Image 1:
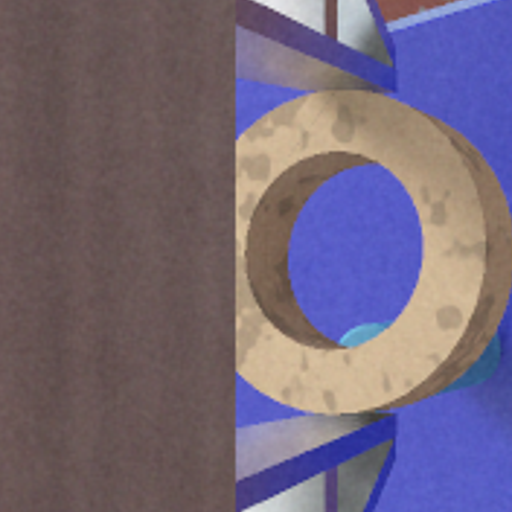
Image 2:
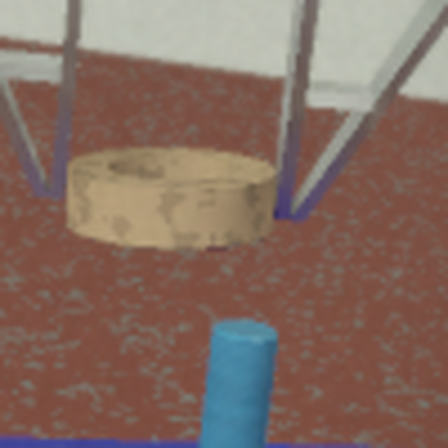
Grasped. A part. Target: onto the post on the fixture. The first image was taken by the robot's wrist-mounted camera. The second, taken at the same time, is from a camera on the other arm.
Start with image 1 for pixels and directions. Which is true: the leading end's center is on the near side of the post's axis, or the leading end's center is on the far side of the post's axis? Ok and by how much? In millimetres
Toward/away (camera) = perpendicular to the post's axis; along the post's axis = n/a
Near side, 5.4 mm
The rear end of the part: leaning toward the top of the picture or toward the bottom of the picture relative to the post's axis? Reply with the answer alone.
Up
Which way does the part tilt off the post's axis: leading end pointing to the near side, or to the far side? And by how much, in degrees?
Far side, 1°
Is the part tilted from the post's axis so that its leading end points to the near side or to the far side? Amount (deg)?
Far side, 1°
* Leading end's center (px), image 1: (370, 256)
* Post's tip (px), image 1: (369, 368)
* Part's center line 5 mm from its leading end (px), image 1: (340, 251)
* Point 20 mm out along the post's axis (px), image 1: (241, 392)
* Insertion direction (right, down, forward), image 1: [0.44, 0.00, 0.90]
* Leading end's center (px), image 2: (169, 226)
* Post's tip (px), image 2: (246, 328)
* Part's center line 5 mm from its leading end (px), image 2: (171, 180)
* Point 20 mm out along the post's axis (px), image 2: (268, 143)
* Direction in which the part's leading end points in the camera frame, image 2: [-0.02, 0.97, 0.25]
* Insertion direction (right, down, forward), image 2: [-0.09, 0.96, 0.25]
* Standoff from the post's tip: 9.2 mm
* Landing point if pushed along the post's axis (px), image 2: (160, 308)
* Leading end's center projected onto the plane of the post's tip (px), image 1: (419, 256)
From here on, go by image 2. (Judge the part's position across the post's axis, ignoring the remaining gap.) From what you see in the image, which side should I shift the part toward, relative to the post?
The right
